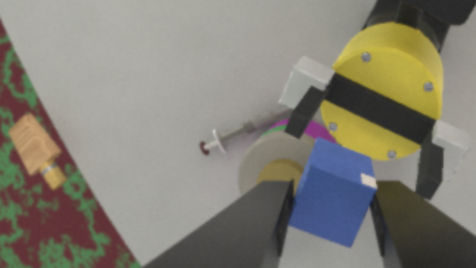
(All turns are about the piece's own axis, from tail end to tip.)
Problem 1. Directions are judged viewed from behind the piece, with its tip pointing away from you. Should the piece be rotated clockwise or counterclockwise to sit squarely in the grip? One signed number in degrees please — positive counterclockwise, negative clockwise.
22
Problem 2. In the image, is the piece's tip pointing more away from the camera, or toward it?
away
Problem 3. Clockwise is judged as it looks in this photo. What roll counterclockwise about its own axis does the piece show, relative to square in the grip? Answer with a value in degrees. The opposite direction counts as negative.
-22
